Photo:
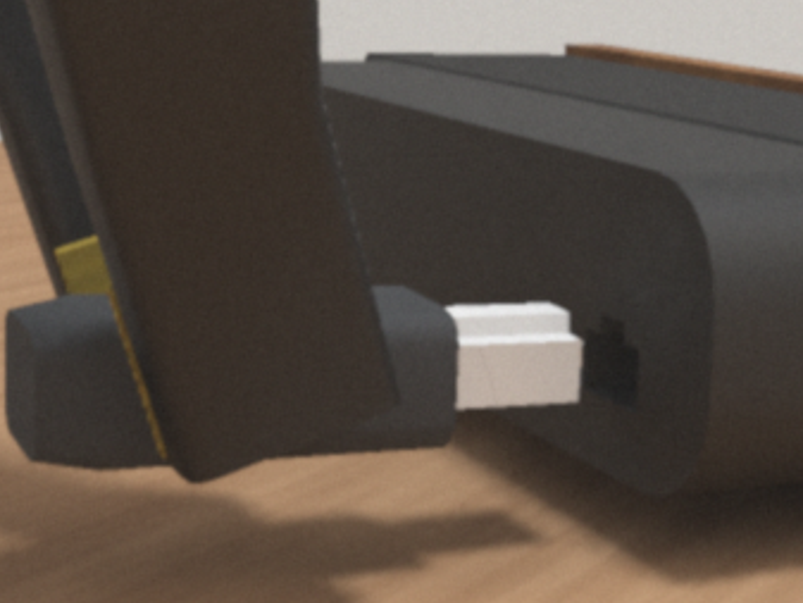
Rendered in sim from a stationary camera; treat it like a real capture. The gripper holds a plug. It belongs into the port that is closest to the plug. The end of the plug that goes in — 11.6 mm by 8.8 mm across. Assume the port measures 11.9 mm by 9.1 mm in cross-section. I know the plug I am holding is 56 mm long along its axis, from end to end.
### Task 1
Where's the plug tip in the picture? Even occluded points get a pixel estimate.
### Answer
(558, 358)
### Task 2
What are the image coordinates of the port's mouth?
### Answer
(610, 370)
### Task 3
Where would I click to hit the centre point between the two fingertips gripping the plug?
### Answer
(235, 393)
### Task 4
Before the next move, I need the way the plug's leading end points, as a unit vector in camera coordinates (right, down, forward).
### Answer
[0.89, -0.04, 0.46]
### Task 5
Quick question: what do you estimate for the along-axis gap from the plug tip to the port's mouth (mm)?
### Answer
4.7
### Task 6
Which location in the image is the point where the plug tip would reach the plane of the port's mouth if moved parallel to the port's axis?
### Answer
(597, 355)
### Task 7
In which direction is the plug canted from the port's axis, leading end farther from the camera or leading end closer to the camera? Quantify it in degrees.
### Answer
2 degrees closer
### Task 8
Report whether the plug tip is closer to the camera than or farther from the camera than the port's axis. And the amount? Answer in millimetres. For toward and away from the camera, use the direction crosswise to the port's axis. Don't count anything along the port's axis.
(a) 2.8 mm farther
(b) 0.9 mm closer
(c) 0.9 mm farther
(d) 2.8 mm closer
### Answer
a
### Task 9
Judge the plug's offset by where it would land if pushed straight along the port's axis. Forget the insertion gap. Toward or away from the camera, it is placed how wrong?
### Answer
Too far away from the camera
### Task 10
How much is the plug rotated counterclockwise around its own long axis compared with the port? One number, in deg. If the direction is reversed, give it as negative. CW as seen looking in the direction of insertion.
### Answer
0
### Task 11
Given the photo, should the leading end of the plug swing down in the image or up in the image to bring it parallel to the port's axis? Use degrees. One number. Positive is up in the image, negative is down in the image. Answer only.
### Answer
1
